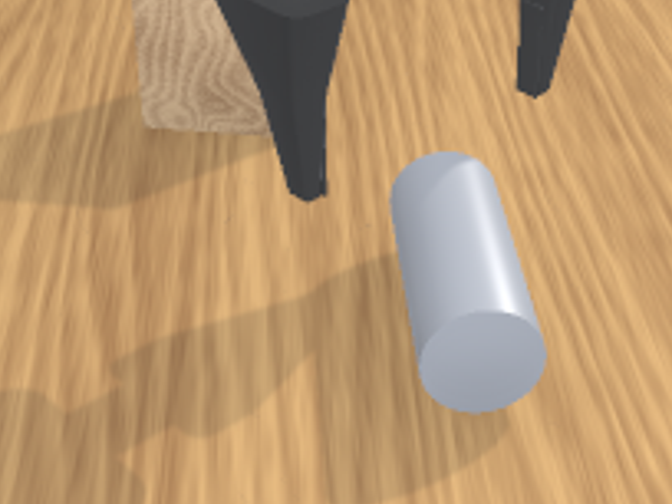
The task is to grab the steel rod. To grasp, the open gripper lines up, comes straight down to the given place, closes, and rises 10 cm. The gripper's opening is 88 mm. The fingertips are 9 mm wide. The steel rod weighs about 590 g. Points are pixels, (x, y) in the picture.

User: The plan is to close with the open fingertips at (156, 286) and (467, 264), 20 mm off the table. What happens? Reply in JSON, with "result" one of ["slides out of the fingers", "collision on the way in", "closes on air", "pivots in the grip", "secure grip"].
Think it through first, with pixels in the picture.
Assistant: Way in: a finger hits the steel rod at (467, 216).
Answer: {"result": "collision on the way in"}
